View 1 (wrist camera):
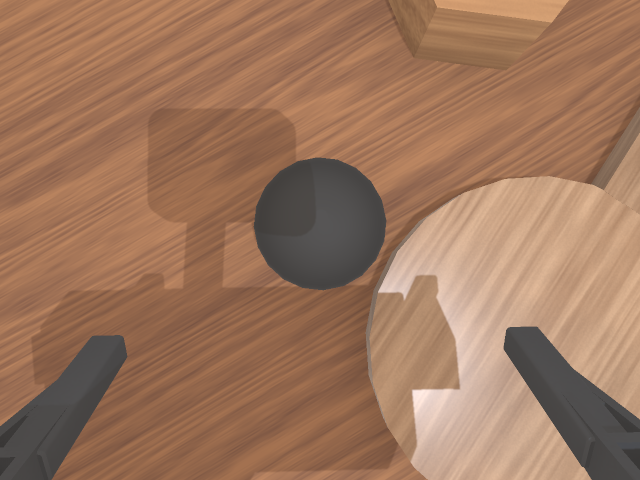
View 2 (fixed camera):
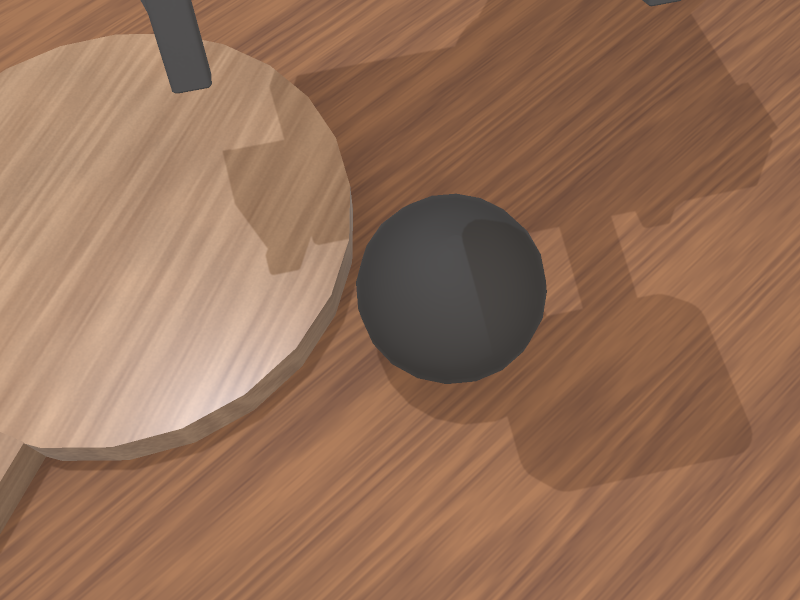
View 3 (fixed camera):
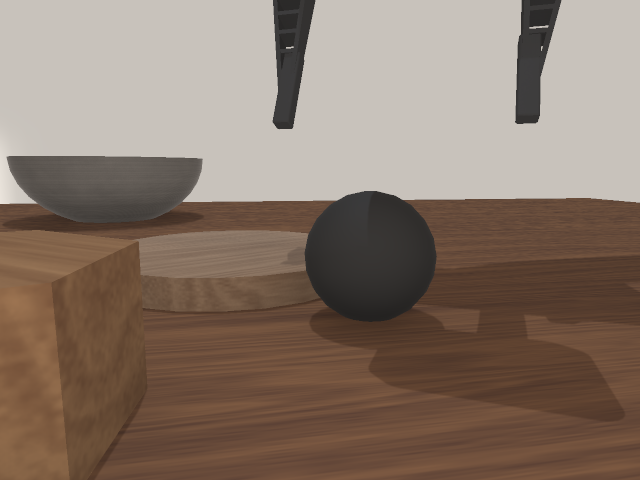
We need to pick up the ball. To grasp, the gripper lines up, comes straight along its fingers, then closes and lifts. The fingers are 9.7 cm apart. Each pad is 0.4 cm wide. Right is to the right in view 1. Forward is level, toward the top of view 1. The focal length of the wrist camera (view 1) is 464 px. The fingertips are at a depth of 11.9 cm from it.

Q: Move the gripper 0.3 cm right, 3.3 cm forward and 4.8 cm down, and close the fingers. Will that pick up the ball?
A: Yes

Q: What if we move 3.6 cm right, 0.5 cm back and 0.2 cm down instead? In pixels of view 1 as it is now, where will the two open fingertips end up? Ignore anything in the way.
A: (267, 362) and (636, 354)

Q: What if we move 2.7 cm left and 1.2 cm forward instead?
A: (19, 298) and (397, 290)

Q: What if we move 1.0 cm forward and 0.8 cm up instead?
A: (113, 309) and (516, 301)

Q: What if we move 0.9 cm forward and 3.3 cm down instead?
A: (167, 302) and (463, 296)

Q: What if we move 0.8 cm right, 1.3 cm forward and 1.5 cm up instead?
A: (135, 300) and (563, 292)

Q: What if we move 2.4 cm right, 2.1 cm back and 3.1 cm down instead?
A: (238, 397) and (538, 390)

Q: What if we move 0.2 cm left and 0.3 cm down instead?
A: (122, 344) and (492, 336)
